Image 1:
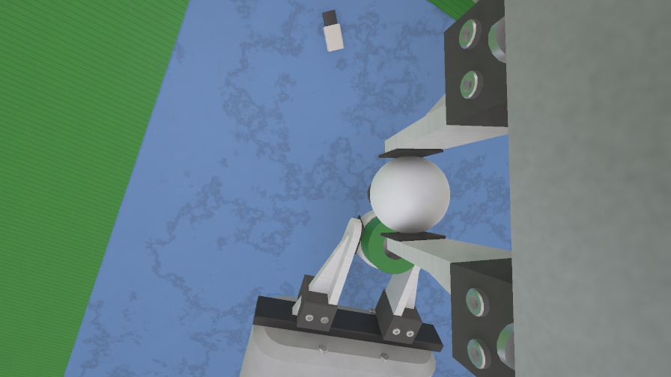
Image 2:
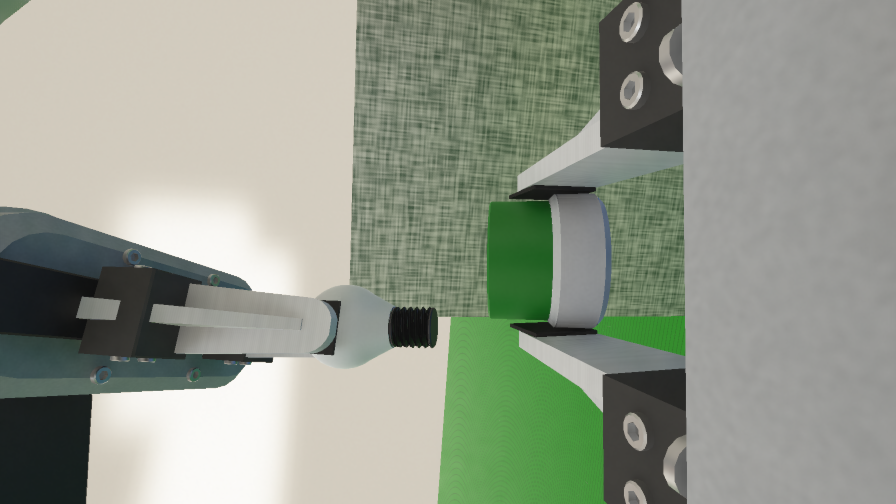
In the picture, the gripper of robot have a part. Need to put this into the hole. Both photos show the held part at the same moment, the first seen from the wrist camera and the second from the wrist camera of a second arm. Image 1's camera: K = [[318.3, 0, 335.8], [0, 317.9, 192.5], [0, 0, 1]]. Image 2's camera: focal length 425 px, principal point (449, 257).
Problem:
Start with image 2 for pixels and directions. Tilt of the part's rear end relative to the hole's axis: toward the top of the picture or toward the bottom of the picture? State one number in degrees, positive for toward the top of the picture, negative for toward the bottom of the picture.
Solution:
-0.9
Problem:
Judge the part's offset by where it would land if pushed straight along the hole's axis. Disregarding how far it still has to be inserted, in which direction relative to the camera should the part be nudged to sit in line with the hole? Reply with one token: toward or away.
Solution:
toward
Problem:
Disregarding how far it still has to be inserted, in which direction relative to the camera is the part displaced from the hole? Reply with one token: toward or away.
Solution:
away
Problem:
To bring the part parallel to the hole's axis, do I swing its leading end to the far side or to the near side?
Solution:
far side
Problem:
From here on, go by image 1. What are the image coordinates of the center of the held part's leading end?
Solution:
(381, 193)
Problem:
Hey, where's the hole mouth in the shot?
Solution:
(396, 245)
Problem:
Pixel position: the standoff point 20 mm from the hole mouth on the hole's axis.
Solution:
(416, 256)
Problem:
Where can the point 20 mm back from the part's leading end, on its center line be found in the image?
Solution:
(400, 194)
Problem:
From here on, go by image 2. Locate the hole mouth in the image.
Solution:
(489, 260)
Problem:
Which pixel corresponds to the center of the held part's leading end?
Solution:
(434, 327)
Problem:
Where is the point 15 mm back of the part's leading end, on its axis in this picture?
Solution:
(384, 326)
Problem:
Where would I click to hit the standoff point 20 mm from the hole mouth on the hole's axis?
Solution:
(405, 259)
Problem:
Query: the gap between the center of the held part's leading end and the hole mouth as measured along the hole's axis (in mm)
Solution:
16.6 mm
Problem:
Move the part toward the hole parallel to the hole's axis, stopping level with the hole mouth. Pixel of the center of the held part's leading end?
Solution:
(492, 329)
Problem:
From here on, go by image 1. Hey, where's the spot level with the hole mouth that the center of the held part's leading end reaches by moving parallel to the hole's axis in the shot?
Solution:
(368, 191)
